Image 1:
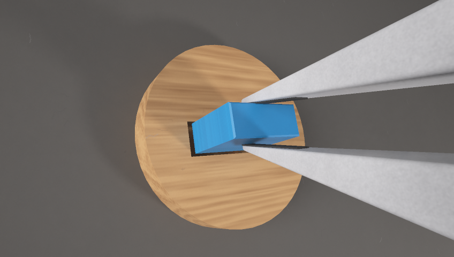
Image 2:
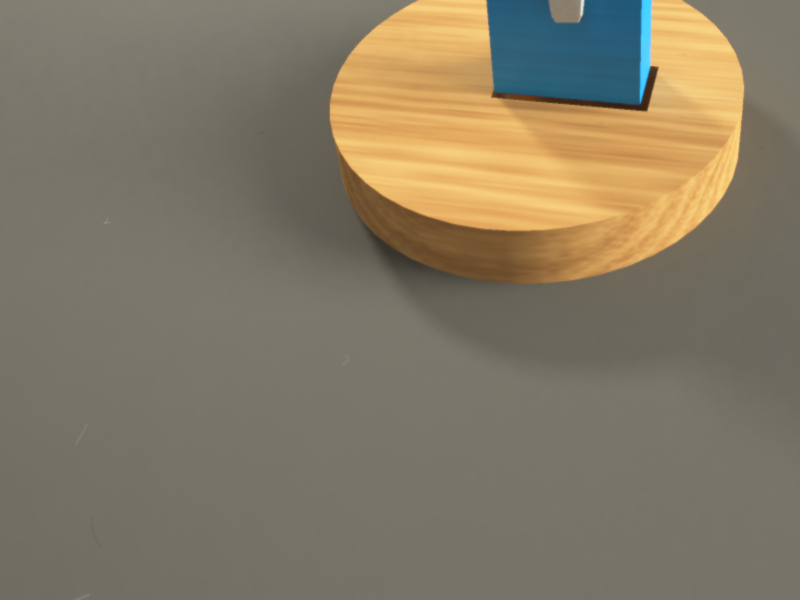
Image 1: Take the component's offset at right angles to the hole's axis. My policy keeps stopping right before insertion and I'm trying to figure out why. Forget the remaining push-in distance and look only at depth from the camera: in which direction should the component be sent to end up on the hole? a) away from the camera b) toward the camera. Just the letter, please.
b
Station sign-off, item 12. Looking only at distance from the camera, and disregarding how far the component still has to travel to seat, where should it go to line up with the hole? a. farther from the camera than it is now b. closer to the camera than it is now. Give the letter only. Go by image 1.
b
